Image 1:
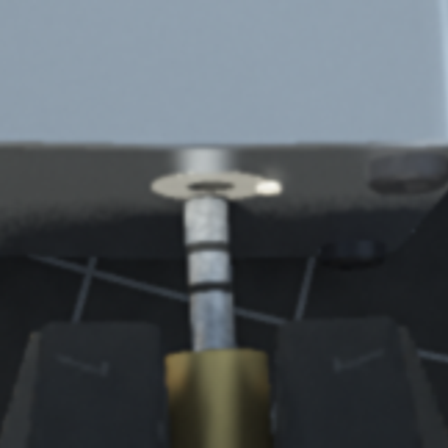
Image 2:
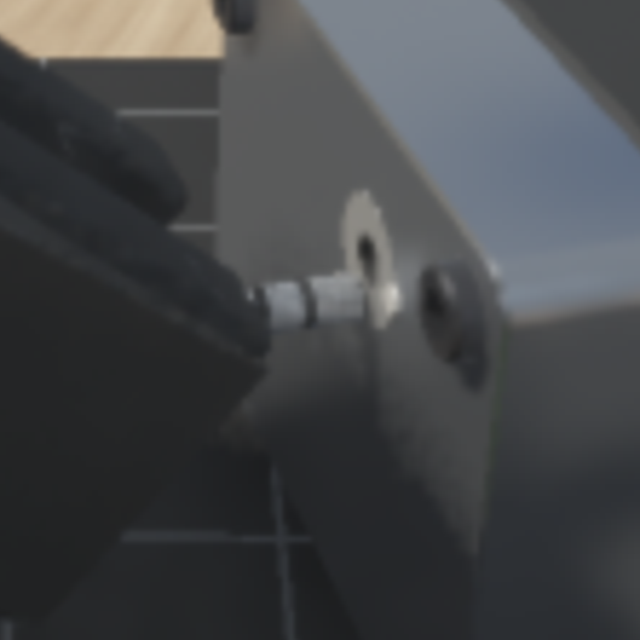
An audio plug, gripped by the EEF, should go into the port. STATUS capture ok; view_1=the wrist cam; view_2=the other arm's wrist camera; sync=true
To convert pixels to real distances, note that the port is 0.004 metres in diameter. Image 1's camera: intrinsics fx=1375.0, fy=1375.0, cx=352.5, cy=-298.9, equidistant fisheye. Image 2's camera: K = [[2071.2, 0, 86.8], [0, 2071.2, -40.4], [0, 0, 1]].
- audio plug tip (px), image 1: [205, 197]
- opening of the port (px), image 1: [210, 186]
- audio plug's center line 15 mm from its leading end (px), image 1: [216, 369]
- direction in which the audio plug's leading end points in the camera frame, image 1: [-0.09, -0.81, 0.58]
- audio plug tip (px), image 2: [361, 295]
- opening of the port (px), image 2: [368, 259]
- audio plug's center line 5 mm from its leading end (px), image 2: [297, 305]
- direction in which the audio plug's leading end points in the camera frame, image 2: [0.96, -0.09, 0.27]
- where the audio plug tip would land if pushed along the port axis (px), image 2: [364, 295]
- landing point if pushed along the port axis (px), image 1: [205, 195]
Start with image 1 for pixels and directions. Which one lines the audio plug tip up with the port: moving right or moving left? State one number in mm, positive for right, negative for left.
+0.5
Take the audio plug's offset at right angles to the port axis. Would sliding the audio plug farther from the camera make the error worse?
Yes
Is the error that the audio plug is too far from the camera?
Yes
